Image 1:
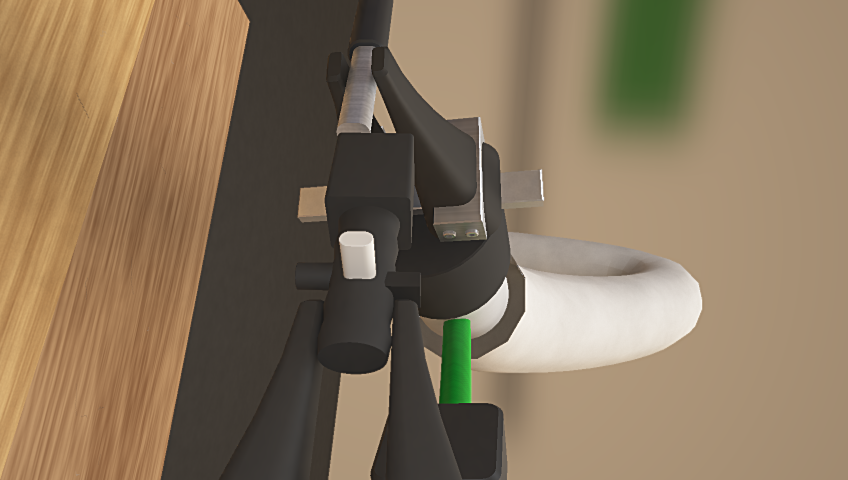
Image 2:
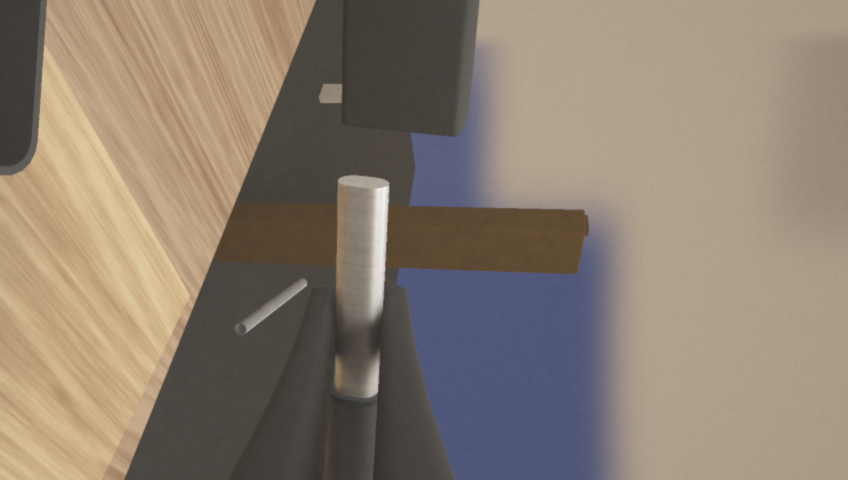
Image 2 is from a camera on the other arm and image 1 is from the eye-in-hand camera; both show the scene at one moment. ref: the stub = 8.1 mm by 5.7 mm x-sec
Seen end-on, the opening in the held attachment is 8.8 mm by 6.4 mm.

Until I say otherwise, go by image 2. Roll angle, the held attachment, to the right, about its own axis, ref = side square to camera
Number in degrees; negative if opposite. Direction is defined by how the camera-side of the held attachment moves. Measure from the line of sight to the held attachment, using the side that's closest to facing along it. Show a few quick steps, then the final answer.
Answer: Across its leading end, its midline runs from (353, 115) to (464, 127)
Square to the camera, that would run from (351, 117) to (464, 125)
So it's rolled about 10° to the left
Answer: -10
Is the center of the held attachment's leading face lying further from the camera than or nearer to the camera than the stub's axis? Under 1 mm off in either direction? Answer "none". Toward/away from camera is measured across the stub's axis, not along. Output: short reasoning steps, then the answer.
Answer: Image 2: leading end at (408, 121), stub at (363, 181)
Image 1: leading end at (377, 158), stub at (353, 132)
Let g be the gap along the axis, d the offset away from image 2's camera, and s the offset to the right in image 2
s ≈ 6.4 mm
In image 2 it looks 9.3 mm out along the axis: 0.95 g + 0.31 d - 0.01 s = 9.3
In image 1 it looks 4.7 mm out along the axis: 0.57 g - 0.75 d - 0.34 s = 4.7
Solving: g = 10.3 mm, d = -1.3 mm
Answer: nearer
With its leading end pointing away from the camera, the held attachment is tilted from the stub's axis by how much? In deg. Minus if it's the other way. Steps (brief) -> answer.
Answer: If it were straight, the held attachment would be seen about 78° from end-on
It's seen about 78° from end-on
Its back end leans 78 - 78 = 0°
Answer: 0
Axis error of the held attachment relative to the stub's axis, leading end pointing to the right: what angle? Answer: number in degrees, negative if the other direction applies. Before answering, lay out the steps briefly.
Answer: Leading end at (408, 121)
10 mm back along its center line: (412, 52)
If it were straight, that would be at (412, 52)
The difference has a component of 0.2 px to the left
At about 6.96 px/mm, that's 0.2 / 6.96 = 0.0 mm
Its back end leans asin(0.0 / 10) = 0° that way
Answer: 0
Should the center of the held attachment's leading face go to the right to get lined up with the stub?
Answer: no
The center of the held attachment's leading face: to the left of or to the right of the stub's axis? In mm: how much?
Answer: right, 6.4 mm
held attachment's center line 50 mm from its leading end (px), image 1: (355, 334)
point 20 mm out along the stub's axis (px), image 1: (344, 185)
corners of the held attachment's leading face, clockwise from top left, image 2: (339, 125), (365, 107), (468, 117), (458, 138)
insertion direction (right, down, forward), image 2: [-0.07, 0.92, 0.39]
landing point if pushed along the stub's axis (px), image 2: (404, 186)
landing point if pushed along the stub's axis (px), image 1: (380, 133)
